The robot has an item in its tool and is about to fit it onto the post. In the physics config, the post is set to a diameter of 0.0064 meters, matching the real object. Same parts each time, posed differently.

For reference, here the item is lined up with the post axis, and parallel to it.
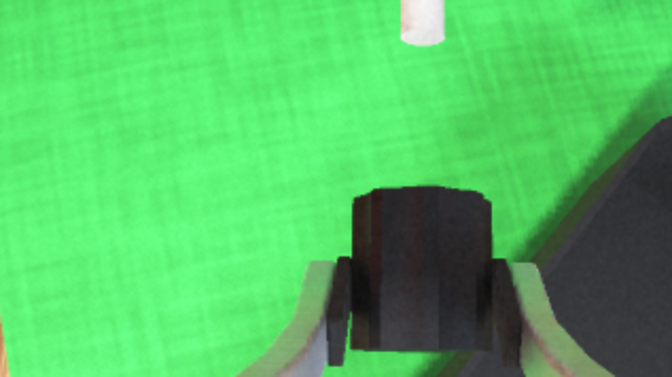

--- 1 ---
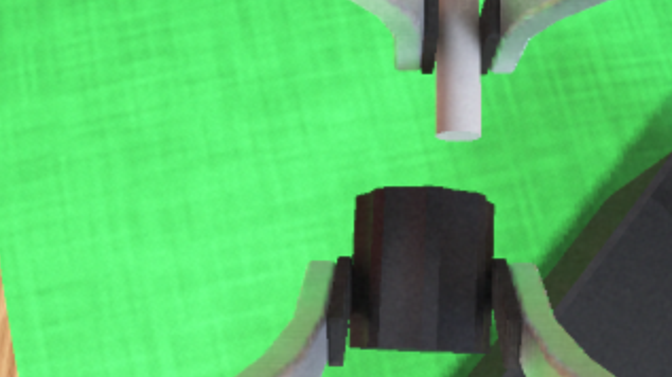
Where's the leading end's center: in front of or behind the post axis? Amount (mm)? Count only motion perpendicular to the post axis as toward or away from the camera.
1.1 mm behind
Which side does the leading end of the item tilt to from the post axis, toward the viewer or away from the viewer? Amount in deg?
2.5 deg away
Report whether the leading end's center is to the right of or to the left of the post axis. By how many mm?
4.6 mm left
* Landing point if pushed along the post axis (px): (425, 137)
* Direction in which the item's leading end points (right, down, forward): [0.04, -1.00, 0.09]

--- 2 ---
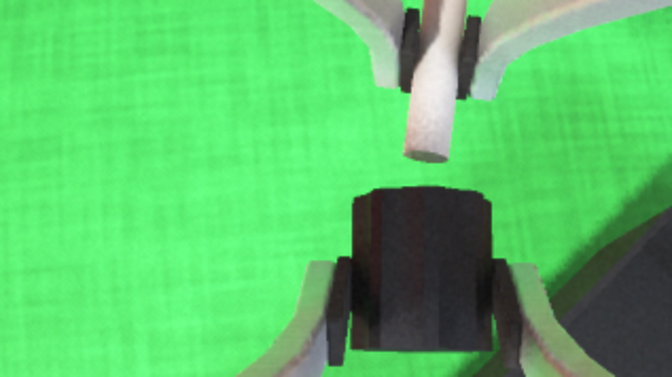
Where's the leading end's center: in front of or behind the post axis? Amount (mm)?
1.7 mm behind
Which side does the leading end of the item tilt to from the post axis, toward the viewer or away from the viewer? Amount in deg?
0.8 deg away
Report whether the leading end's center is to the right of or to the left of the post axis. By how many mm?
0.3 mm right
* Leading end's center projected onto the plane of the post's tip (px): (427, 160)
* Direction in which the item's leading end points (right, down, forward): [0.01, -1.00, 0.10]

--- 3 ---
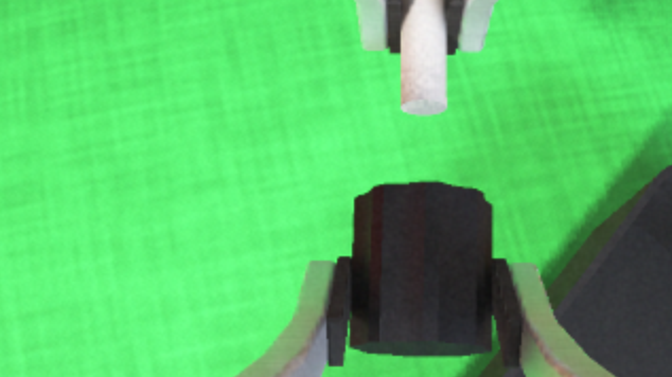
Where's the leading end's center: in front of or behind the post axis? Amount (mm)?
5.0 mm behind
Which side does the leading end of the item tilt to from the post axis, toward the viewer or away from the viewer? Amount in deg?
3.0 deg away
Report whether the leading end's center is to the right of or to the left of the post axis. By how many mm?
0.0 mm
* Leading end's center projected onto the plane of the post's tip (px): (423, 119)
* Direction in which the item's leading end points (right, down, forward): [0.03, -0.98, 0.18]
